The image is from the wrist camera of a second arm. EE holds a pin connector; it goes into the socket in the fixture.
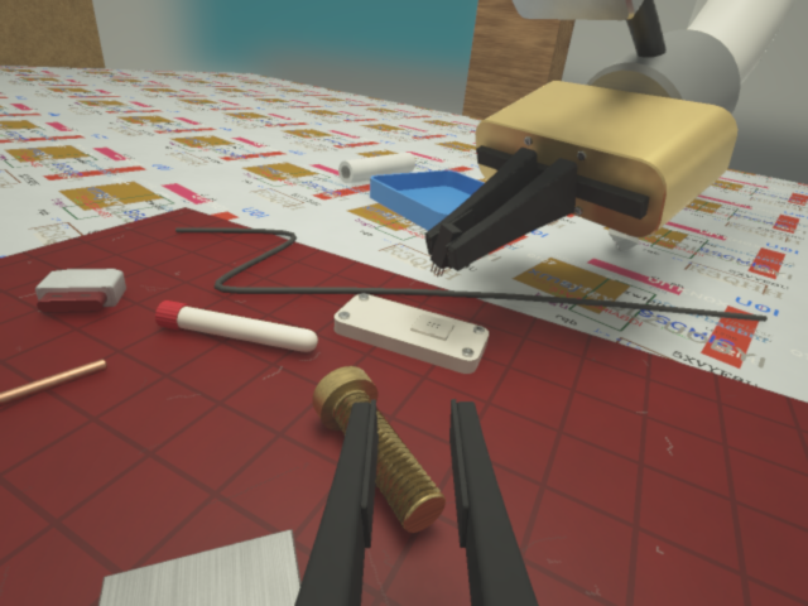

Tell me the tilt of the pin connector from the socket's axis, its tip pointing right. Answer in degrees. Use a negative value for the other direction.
-10

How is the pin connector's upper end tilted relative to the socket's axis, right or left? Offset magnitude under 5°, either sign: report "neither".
right

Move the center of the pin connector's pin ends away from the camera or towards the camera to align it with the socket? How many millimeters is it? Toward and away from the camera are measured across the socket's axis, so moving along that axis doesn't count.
1 mm towards

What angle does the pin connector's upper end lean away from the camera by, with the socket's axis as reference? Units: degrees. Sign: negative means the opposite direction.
-4

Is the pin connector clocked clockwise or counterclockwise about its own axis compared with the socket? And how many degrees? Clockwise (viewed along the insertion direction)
Hard to tell from this view: somewhere between 37° clockwise and 12° counterclockwise. I'd look again from closer, or from another side.

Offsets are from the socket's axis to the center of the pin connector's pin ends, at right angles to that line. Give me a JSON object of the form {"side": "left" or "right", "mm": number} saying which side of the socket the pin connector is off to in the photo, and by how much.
{"side": "left", "mm": 2}

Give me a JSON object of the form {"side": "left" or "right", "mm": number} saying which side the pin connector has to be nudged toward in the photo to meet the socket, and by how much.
{"side": "right", "mm": 2}
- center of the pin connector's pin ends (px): (436, 273)
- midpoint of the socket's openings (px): (433, 324)
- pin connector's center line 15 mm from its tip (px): (445, 247)
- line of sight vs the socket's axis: 59°

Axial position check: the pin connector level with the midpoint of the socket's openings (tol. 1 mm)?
no
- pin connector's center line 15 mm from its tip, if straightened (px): (439, 245)
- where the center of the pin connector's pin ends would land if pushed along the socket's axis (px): (429, 323)
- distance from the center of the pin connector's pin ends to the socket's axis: 2 mm
